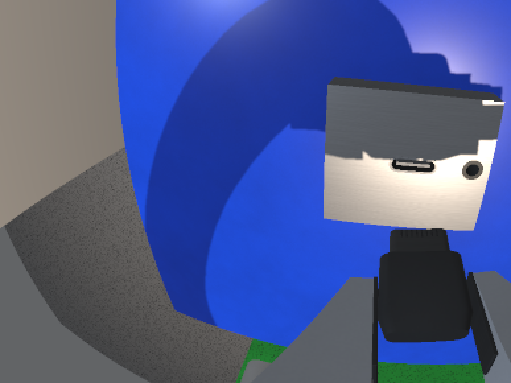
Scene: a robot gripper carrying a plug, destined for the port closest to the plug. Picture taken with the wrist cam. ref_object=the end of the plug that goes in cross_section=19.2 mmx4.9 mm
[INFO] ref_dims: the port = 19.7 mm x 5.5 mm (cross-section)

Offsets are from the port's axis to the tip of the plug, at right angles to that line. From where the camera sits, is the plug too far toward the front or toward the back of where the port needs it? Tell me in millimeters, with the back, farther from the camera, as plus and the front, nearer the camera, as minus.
+5 mm

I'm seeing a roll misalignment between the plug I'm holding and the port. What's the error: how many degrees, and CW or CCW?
5° CCW

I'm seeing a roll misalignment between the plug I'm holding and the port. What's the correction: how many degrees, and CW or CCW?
5° CW

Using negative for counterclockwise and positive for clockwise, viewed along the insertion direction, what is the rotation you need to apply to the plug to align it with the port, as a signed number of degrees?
+5°

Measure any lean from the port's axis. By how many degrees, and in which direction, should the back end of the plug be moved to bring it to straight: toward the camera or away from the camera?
6°, toward the camera

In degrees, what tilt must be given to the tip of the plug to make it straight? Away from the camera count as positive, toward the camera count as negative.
+6°
